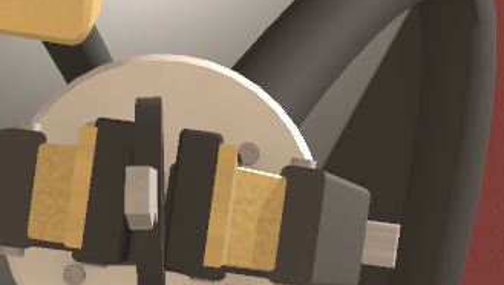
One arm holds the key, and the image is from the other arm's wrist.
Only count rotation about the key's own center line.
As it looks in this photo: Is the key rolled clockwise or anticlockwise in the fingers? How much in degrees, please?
anticlockwise, 9°
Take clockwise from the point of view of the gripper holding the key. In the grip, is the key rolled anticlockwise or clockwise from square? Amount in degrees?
clockwise, 9°
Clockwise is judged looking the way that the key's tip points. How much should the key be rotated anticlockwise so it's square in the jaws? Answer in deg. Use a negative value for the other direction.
9
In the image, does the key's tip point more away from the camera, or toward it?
toward
